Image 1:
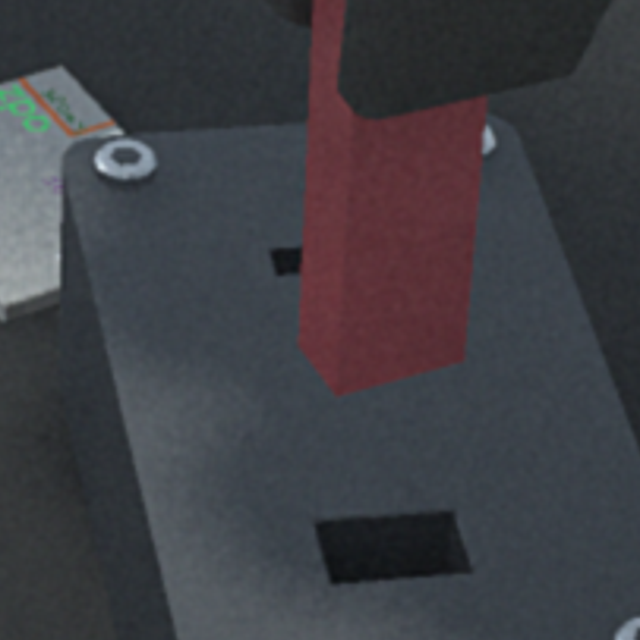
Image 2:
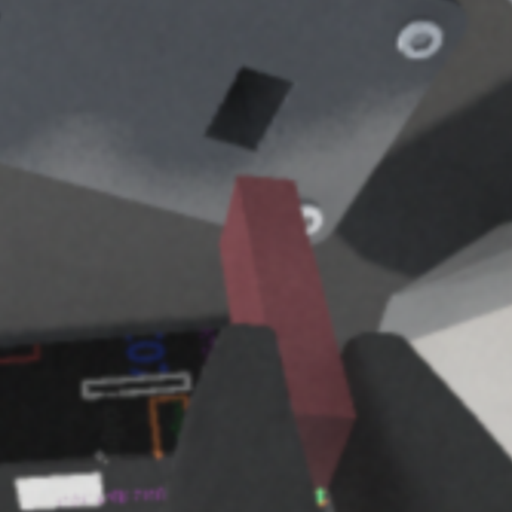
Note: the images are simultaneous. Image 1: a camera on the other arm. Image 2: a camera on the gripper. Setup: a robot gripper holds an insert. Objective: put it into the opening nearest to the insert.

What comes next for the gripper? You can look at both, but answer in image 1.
Twist the insert 15° clockwise, as seen from its tail end. Move the insert 3 mm right. Then guide it straight in.
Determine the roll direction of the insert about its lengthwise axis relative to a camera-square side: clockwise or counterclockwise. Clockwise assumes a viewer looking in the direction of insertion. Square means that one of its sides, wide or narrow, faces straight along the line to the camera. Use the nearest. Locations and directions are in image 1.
counterclockwise
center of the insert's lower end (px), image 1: (381, 353)
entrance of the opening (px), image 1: (393, 545)
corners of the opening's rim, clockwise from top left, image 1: (313, 520), (453, 508), (473, 571), (331, 583)
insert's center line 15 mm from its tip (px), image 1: (392, 188)
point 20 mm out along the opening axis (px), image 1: (416, 348)
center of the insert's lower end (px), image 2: (256, 212)
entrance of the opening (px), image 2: (248, 110)
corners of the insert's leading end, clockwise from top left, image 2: (237, 174), (294, 179), (274, 248), (219, 243)
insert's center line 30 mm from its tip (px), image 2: (297, 415)
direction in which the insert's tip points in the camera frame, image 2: [0.04, -0.59, 0.81]
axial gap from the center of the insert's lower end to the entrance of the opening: 19 mm
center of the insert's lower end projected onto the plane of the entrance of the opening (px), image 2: (232, 122)
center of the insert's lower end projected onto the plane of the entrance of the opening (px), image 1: (360, 538)
